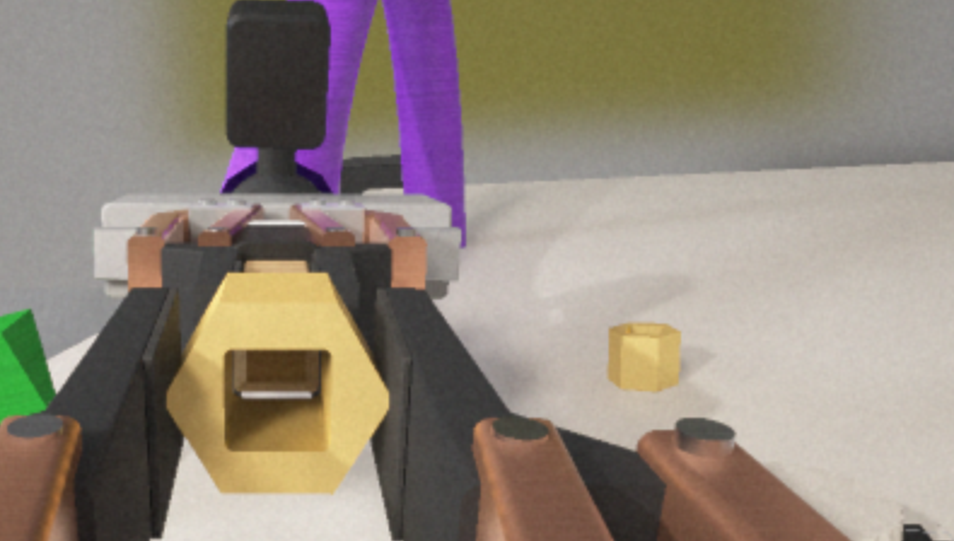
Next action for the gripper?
It's lined up and straight, so push it straight on.
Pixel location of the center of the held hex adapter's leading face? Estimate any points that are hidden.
(277,354)
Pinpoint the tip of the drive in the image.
(276,354)
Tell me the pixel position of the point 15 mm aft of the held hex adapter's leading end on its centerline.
(277,382)
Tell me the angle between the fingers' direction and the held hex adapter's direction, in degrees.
7
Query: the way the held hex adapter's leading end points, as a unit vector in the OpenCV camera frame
[0.01, -0.24, 0.97]
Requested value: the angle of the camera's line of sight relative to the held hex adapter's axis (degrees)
14
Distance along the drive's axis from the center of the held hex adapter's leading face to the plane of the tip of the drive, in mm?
Can't tell exactly when looking along the axis: about 0 to 3 mm. A look from the side would settle it.
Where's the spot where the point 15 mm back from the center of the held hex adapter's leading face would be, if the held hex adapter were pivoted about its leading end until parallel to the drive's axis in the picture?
(277,382)
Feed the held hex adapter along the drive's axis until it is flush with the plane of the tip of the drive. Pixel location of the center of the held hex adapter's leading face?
(277,353)
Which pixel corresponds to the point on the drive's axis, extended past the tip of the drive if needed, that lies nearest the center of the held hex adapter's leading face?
(276,354)
